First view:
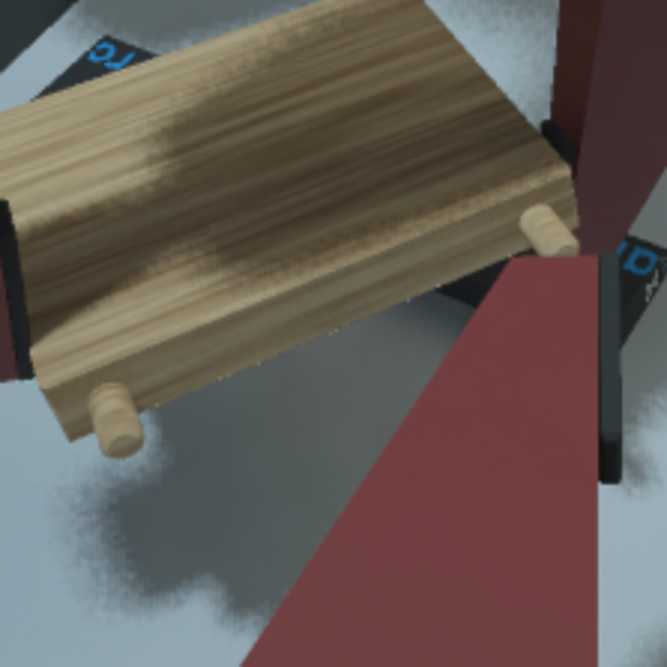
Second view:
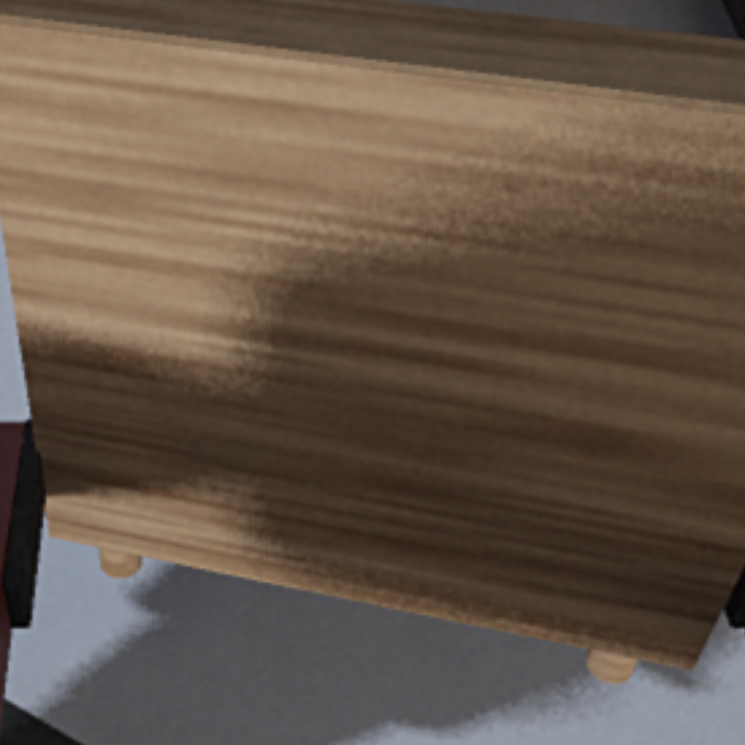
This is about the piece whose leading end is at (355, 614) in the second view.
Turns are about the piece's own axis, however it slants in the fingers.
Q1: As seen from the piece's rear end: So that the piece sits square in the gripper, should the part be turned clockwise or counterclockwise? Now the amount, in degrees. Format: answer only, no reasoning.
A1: Counterclockwise, 14.7°
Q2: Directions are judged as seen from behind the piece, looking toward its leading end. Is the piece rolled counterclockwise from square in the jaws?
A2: No
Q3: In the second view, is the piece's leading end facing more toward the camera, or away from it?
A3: Away
